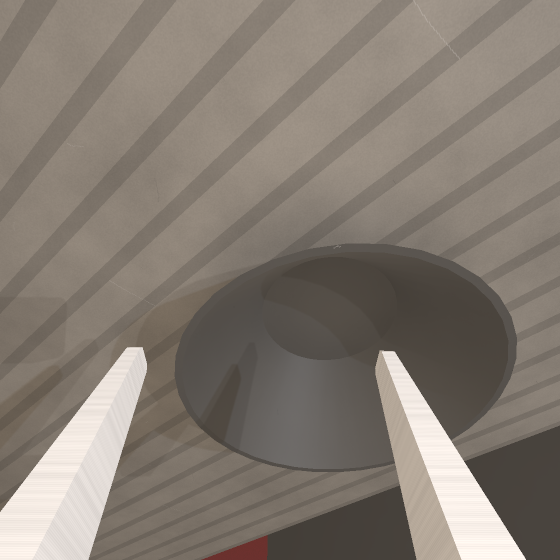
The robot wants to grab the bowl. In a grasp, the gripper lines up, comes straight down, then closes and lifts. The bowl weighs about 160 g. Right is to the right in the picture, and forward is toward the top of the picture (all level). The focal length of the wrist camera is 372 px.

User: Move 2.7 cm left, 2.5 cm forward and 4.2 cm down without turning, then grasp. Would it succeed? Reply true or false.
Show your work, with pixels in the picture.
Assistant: Open fingertips: (94, 232) and (296, 236)
Their height above the table: 4.0 cm
Way in: a finger hits the bowl at (308, 248).
Answer: false

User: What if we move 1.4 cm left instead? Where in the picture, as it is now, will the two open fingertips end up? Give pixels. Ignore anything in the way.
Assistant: (105, 356) and (338, 359)

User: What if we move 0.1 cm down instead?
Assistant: (145, 354) and (376, 357)
